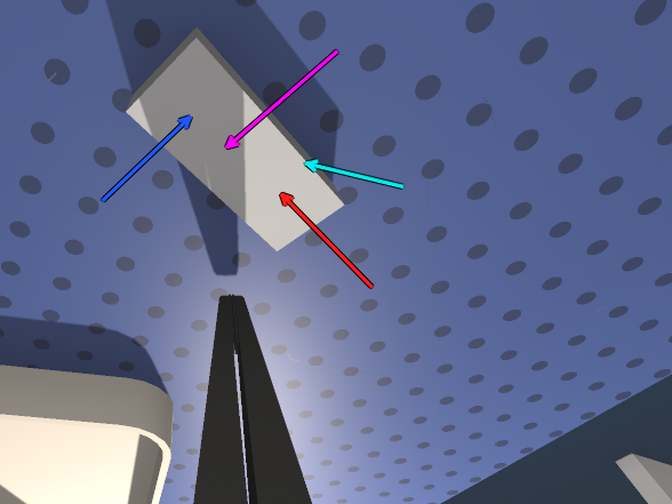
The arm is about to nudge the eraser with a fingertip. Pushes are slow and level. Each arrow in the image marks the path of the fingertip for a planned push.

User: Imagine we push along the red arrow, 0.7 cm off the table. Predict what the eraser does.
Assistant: It slides along with almost no turn.
